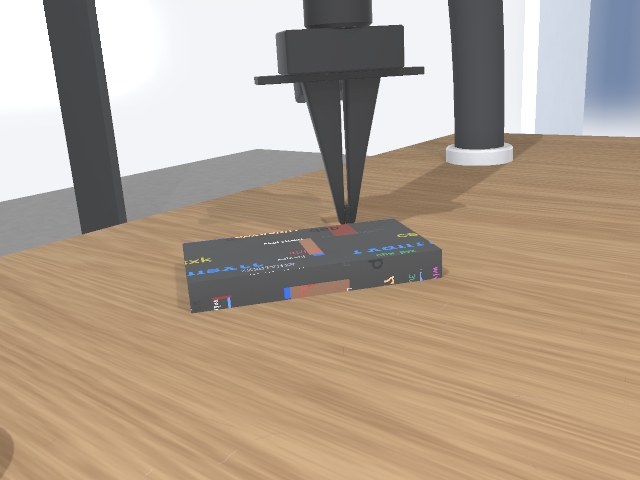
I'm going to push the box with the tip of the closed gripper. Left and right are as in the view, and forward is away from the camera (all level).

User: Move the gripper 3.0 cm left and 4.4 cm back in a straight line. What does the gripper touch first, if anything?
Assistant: The box
